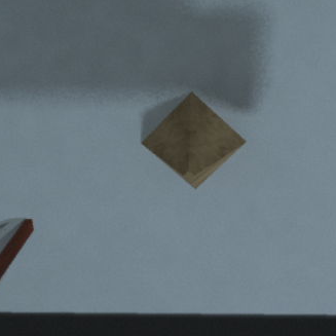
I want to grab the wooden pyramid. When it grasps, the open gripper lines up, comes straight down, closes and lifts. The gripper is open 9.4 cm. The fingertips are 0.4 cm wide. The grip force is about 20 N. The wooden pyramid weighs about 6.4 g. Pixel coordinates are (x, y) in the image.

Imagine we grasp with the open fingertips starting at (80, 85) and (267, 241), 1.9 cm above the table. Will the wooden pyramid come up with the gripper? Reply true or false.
true
